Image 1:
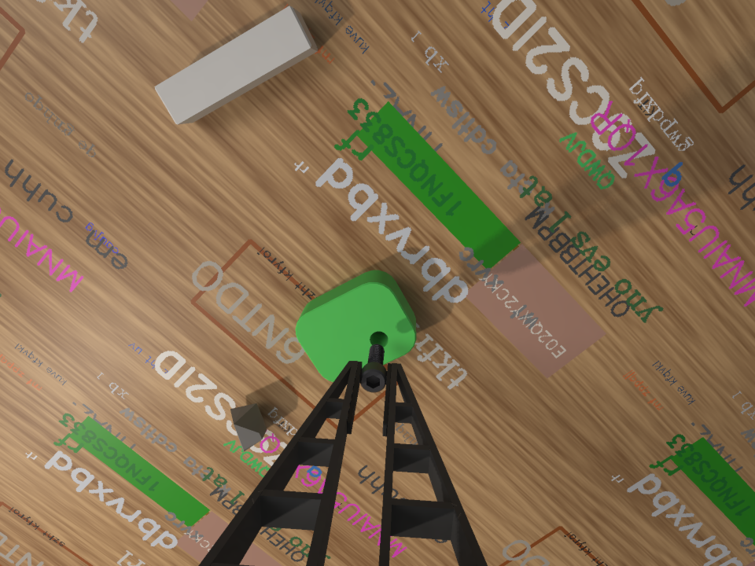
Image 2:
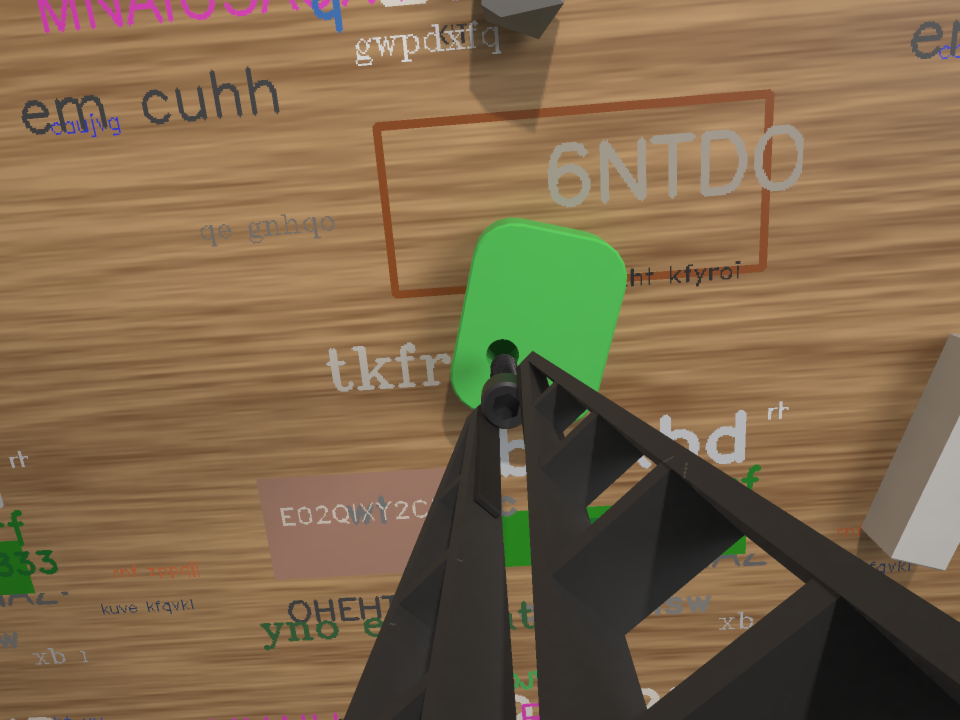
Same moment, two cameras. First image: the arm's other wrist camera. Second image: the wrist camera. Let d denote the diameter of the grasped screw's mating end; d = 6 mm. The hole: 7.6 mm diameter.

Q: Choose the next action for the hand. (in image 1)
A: It's lined up and straight, so guide it straight in.
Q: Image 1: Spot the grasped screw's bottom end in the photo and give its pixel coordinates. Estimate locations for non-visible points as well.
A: (377, 350)
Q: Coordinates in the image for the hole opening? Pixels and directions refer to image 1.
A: (379, 339)
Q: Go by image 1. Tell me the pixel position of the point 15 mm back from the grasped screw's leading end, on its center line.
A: (374, 368)
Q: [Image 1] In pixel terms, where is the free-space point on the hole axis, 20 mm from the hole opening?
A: (376, 363)
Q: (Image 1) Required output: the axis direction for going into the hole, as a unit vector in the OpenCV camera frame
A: [0.06, -0.33, 0.94]
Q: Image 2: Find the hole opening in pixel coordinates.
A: (502, 355)
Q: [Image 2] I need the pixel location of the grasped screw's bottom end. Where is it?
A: (503, 366)
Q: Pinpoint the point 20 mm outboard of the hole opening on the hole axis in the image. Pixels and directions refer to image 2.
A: (503, 382)
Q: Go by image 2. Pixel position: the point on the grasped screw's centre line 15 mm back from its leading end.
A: (505, 389)
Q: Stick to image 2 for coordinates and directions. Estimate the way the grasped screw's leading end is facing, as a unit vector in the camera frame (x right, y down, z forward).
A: [0.02, -0.29, 0.96]
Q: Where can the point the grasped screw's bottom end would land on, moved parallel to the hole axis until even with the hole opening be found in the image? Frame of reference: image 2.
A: (503, 354)
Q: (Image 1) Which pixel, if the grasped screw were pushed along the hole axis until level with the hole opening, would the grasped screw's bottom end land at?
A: (378, 339)
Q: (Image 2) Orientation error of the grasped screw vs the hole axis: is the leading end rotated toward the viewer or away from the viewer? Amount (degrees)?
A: 0.4° toward
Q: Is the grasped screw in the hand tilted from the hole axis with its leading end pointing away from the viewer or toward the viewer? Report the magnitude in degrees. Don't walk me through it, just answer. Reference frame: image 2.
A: 0.4° toward
